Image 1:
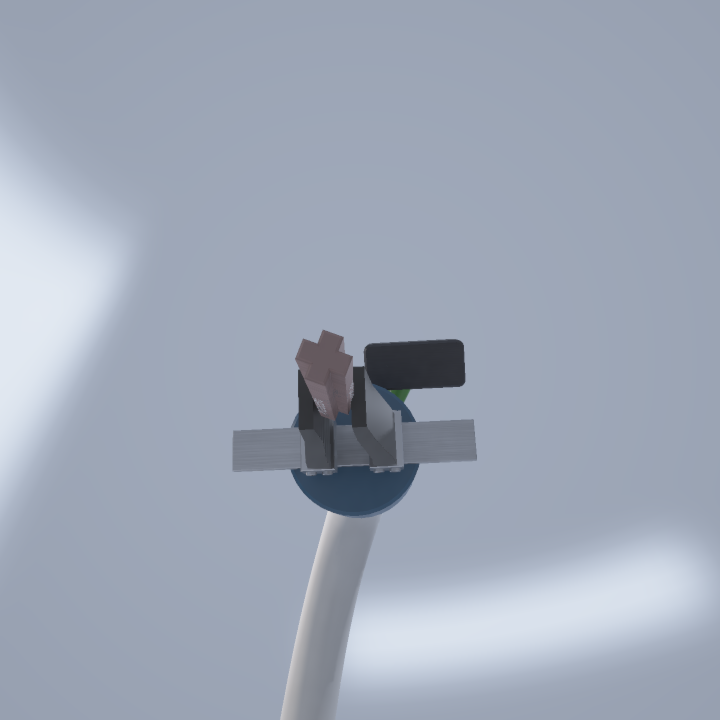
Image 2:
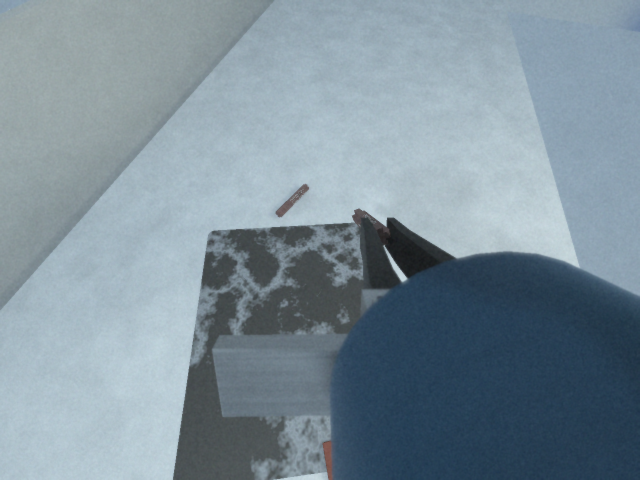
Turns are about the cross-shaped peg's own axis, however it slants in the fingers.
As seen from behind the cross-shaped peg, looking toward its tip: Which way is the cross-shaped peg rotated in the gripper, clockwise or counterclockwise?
counterclockwise
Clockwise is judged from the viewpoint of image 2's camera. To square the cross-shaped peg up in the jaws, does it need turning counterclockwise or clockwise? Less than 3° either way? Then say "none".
clockwise
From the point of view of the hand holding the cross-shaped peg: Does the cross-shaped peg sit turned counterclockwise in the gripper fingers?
yes
